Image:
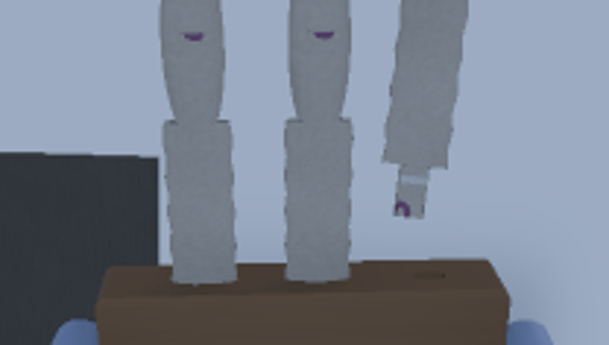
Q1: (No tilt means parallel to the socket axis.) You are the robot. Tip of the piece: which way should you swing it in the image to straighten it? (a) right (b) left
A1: a
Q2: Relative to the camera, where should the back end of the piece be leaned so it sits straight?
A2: Toward the camera
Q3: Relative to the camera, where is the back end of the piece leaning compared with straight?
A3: Away from the camera
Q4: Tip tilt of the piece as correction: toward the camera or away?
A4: As correction, the tip should be tilted 18° away from the camera.
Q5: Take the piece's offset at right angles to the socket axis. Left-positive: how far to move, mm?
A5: -3 mm
